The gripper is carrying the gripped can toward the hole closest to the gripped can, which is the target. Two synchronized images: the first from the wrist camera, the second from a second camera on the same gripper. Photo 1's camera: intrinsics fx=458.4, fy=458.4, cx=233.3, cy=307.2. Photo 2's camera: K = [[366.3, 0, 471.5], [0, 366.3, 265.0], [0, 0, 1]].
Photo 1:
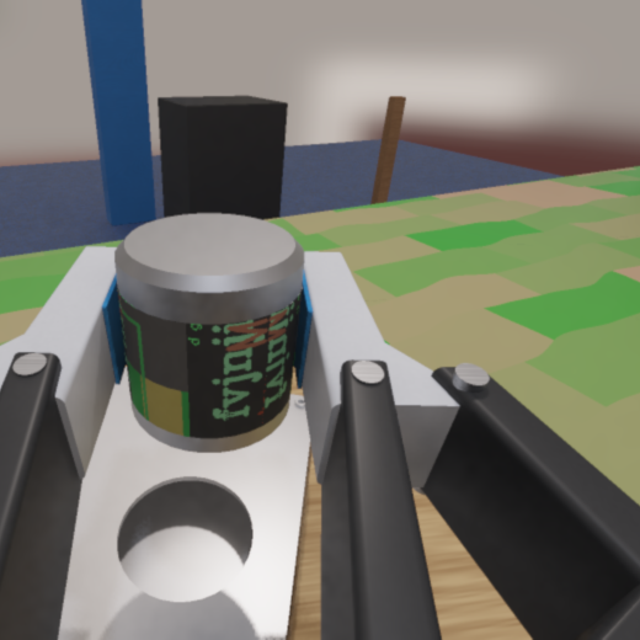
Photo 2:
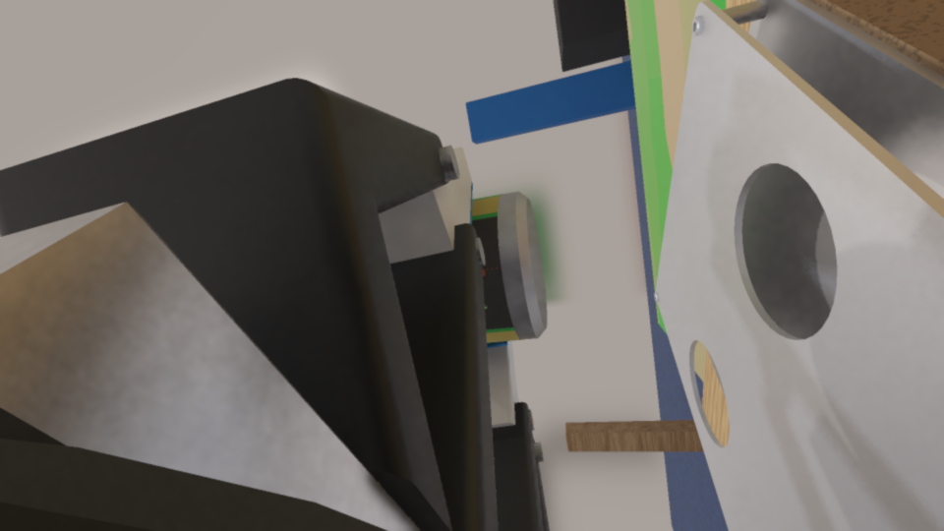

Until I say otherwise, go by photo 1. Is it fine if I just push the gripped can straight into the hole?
Not yet. Move the gripped can 7.6 mm to the left and 3.8 mm further from the camera. Then slide it straight in.
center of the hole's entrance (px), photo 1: [186, 530]
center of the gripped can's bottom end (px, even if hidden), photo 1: [211, 399]
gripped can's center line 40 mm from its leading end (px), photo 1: [210, 240]
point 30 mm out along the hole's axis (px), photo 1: [182, 459]
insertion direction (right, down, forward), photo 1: [-0.02, 0.87, 0.49]
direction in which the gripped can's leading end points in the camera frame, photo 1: [-0.02, 0.87, 0.49]
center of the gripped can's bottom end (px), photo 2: [537, 263]
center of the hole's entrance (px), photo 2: [774, 251]
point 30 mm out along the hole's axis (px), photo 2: [635, 268]
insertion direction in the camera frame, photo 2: [0.96, -0.13, -0.25]
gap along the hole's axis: 53.6 mm
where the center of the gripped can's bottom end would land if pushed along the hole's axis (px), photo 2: [789, 230]
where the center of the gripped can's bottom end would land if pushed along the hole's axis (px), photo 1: [212, 541]
